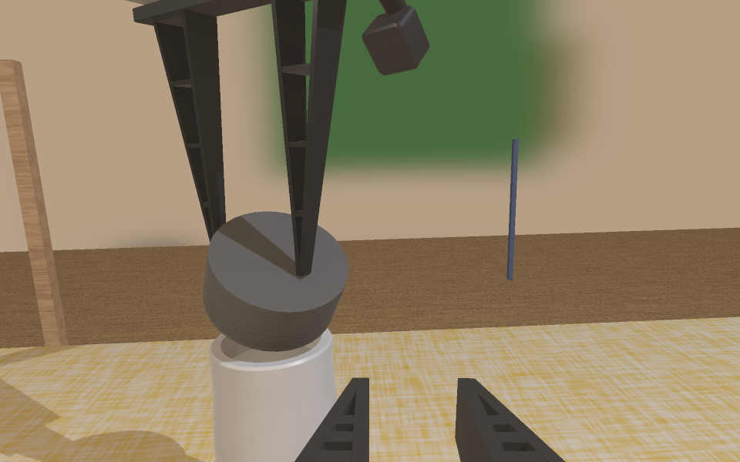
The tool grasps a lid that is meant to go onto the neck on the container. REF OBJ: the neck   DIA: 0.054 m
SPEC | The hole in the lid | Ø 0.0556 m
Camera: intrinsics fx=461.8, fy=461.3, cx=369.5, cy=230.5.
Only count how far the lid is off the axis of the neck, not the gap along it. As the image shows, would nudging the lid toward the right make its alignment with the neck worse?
Yes
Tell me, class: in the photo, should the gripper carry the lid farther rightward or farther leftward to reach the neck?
It should carry it farther leftward.
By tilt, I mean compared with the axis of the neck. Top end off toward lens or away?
toward
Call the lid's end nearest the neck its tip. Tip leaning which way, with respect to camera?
Away from the camera.
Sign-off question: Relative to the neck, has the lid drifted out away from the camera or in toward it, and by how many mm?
Out away from the camera, 6.6 mm
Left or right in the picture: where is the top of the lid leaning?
Right
